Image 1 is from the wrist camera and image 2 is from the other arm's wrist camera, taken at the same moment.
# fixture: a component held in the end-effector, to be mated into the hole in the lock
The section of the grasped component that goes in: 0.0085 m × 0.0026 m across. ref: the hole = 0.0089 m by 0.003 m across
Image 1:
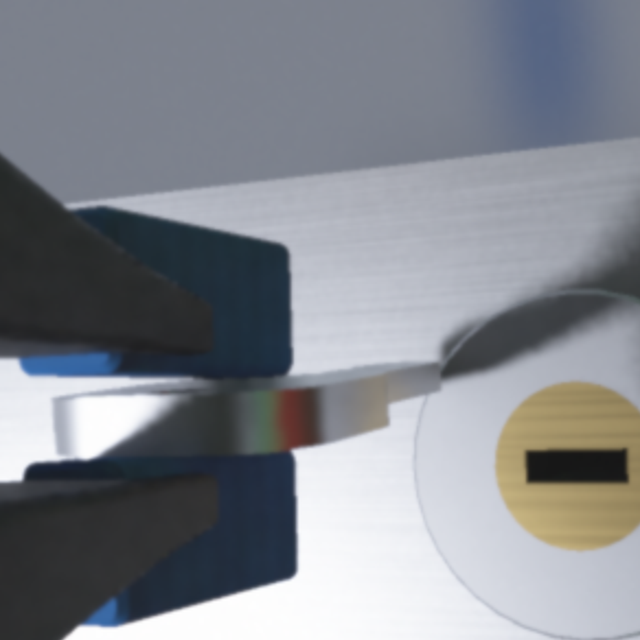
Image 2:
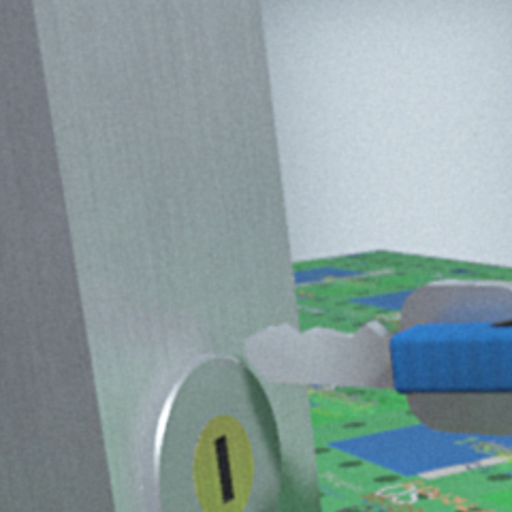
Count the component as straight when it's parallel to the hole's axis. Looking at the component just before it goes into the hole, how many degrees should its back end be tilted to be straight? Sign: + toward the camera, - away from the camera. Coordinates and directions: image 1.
-1.6°
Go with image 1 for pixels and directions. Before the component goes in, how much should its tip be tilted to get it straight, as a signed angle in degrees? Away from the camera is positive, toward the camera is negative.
-1.6°
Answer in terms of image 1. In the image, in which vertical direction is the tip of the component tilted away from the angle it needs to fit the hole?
Up
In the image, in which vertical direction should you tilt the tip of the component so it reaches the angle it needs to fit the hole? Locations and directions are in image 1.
Down
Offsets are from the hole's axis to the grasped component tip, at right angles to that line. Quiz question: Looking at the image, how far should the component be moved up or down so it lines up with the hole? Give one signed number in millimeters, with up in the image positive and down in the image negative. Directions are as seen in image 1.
-10 mm
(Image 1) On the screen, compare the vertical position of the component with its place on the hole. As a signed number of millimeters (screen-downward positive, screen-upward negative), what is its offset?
-10 mm
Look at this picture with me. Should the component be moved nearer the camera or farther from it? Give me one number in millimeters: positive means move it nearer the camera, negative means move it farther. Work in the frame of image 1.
+14 mm
